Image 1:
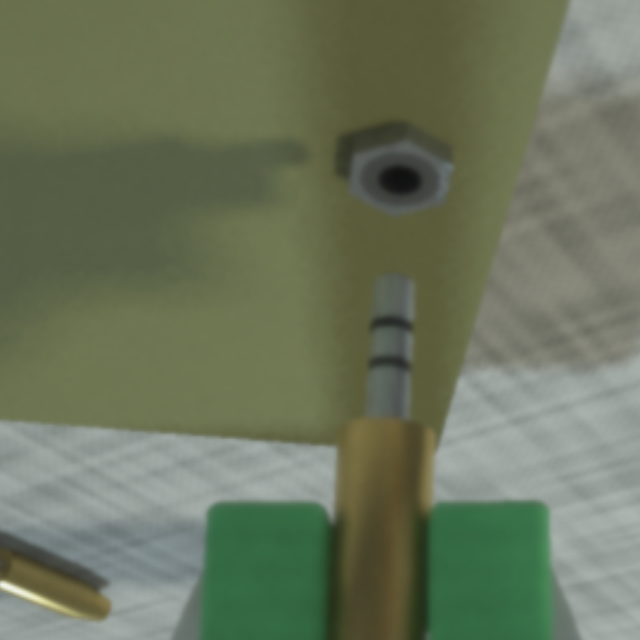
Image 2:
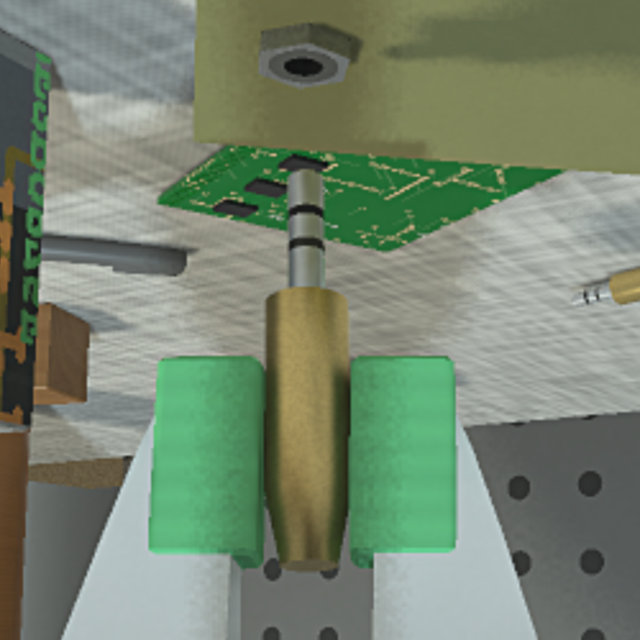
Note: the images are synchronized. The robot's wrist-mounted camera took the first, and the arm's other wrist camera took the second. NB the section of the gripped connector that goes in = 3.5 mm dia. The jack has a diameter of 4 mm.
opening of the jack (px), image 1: (399, 180)
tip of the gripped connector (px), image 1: (393, 279)
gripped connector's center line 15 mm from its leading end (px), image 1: (386, 446)
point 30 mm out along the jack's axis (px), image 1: (394, 481)
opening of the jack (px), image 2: (303, 66)
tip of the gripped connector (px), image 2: (305, 175)
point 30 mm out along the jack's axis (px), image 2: (298, 360)
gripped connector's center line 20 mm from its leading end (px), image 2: (307, 363)
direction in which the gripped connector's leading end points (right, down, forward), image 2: [-0.04, -0.95, 0.31]
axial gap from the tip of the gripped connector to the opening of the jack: 11.1 mm
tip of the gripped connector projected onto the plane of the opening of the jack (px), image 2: (307, 70)
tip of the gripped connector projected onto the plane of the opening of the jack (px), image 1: (395, 174)
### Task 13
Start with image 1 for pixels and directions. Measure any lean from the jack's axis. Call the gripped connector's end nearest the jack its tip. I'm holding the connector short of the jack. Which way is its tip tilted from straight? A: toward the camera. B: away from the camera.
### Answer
A
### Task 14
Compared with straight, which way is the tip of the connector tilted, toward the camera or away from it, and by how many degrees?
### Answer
Toward the camera, 9°
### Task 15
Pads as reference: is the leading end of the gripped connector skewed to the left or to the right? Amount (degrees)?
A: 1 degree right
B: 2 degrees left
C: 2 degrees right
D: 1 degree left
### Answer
C
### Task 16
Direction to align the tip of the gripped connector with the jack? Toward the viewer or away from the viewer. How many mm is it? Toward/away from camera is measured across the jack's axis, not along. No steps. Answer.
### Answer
0.7 mm away
